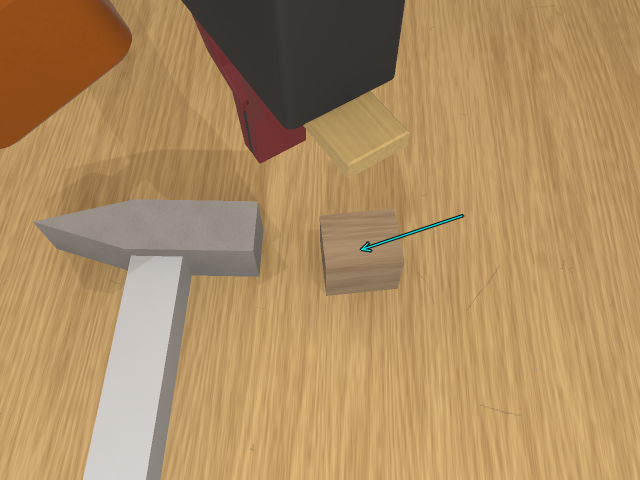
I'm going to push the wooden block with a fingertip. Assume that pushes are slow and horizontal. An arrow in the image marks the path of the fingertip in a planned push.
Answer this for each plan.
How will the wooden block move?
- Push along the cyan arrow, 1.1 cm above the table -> It slides, and turns counterclockwise by about 30° (seen from above).
